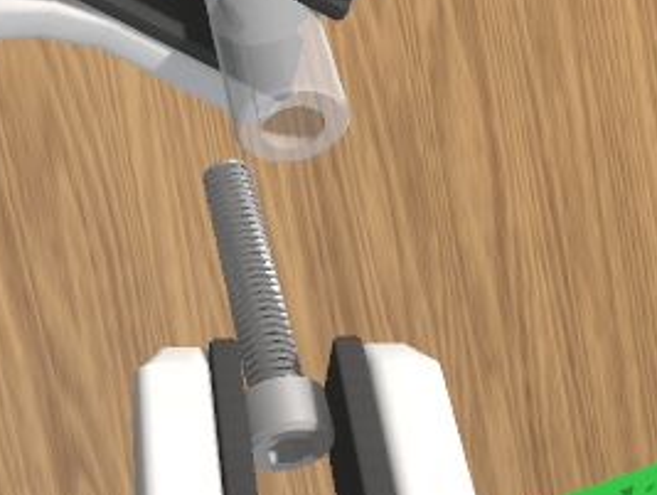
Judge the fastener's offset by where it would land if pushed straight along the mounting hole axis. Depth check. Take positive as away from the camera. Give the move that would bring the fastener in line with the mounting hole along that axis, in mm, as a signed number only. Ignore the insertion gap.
+5.3
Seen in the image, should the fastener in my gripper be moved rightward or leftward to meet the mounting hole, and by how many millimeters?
Rightward, 6.2 mm
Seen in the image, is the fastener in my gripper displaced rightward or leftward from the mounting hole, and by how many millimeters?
Leftward, 6.2 mm
